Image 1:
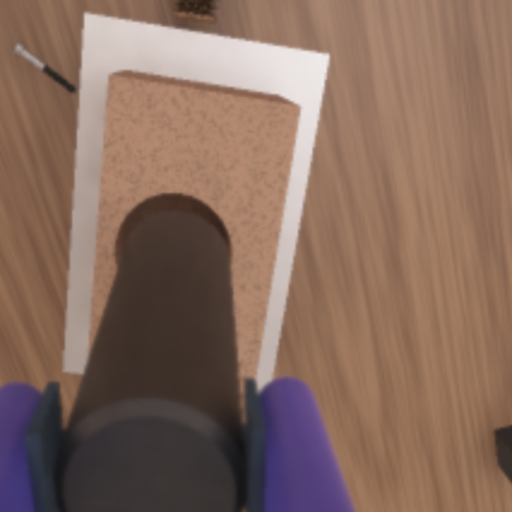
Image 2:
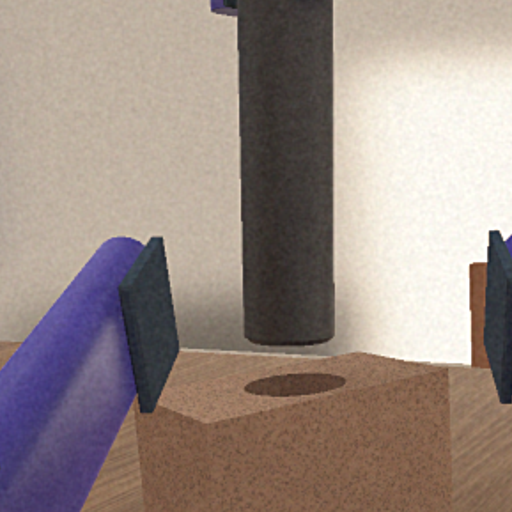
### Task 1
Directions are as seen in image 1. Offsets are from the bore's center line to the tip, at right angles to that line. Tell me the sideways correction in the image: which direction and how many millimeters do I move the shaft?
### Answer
Left, 1.1 mm
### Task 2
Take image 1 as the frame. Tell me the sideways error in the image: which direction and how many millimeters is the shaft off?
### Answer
Right, 1.1 mm
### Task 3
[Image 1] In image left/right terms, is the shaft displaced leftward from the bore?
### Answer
No
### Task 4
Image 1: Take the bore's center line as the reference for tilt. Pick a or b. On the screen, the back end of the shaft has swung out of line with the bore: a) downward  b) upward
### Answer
a
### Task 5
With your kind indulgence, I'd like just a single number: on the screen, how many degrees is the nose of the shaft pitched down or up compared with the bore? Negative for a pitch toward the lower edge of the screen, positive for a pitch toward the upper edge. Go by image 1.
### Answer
+3°
